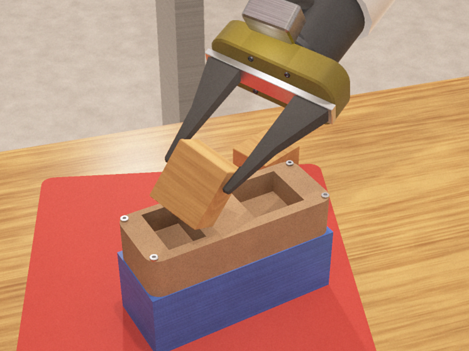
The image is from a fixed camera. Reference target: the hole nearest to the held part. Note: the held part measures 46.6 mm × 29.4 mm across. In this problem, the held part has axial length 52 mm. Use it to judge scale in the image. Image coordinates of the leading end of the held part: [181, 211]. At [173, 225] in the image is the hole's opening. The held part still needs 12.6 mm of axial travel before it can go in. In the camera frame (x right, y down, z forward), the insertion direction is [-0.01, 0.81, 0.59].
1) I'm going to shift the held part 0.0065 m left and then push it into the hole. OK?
Not yet. Swing the held part's top 30° left and 16° closer to the camera, pivoting on its lower end. Turn it 26° clockwise, as seen from its top. Then make that move, and slide it straight in.
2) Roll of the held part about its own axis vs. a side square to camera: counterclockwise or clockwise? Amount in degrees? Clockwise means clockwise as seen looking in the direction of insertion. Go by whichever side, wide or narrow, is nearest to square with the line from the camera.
clockwise, 23°
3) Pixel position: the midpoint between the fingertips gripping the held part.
[195, 176]
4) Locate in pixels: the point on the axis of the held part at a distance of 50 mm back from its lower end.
[211, 157]
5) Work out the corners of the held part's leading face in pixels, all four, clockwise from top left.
[150, 196], [168, 194], [211, 226], [194, 229]
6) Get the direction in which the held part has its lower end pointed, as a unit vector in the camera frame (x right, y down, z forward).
[-0.49, 0.84, 0.26]
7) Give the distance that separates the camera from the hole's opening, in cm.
66.8 cm
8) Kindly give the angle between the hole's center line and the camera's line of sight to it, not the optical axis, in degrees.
51°
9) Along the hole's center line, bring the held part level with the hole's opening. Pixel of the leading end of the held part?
[181, 224]
